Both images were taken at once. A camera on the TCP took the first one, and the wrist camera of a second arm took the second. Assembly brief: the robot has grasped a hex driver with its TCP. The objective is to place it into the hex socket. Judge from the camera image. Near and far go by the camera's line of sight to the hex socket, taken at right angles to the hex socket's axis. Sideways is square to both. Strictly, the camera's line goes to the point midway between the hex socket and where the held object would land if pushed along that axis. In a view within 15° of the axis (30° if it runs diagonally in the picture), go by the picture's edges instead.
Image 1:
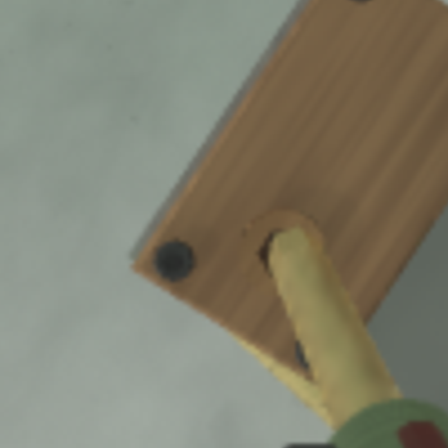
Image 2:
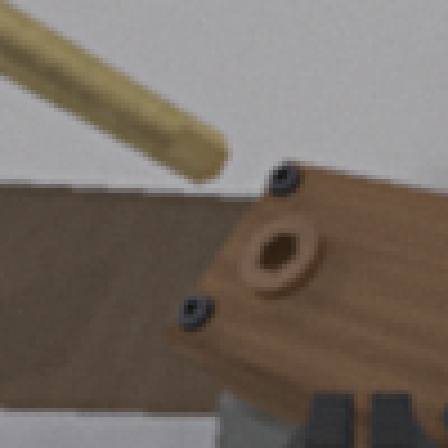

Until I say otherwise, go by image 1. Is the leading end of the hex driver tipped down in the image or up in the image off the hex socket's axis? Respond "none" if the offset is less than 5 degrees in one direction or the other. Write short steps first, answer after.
Leading end at [293, 251]
50 mm back along its center line: [357, 389]
If it were straight, that would be at [299, 301]
The difference has a component of 92.2 px down in the image
At about 8.34 px/mm, that's 92.2 / 8.34 = 11.1 mm
Its back end leans asin(11.1 / 50) = 13° that way, so its leading end points up in the image
So: up
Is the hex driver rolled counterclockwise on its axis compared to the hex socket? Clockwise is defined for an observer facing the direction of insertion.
yes
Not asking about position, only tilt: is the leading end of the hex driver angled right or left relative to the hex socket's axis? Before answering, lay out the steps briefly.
Leading end at [293, 251]
50 mm back along its center line: [357, 389]
If it were straight, that would be at [299, 301]
The difference has a component of 57.8 px right
At about 8.46 px/mm, that's 57.8 / 8.46 = 6.8 mm
Its back end leans asin(6.8 / 50) = 8° that way, so its leading end points left
So: left
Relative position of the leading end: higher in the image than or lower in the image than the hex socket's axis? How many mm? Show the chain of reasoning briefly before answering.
Leading end at [293, 251], hex socket at [282, 254]
Gap along the axis ≈ 24.3 mm
Pushed straight in, it lands at [291, 234]
Its miss has a component of 19.4 px up in the image
Scale that way ≈ 5.81 px/mm
Offset = 19.4 / 5.81 = 3.3 mm
So: higher, 3.3 mm
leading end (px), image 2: [213, 161]
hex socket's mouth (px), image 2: [278, 251]
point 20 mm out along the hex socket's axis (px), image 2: [211, 178]
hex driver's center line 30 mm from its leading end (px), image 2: [44, 62]
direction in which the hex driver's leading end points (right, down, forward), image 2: [0.64, 0.41, 0.65]
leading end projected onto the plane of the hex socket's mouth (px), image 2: [295, 253]
